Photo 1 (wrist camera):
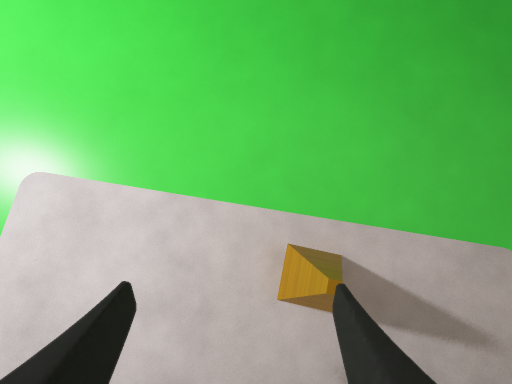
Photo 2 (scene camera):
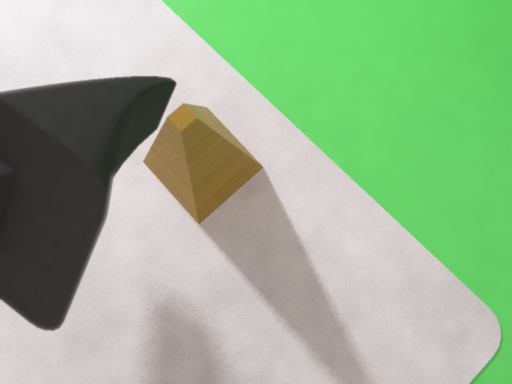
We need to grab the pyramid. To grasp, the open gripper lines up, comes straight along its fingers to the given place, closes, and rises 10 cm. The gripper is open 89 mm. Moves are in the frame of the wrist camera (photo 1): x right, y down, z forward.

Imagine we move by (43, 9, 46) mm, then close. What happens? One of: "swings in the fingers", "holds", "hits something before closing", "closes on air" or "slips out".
holds

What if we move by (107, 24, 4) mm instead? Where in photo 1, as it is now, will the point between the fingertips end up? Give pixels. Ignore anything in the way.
(467, 345)

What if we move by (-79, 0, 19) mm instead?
(82, 281)
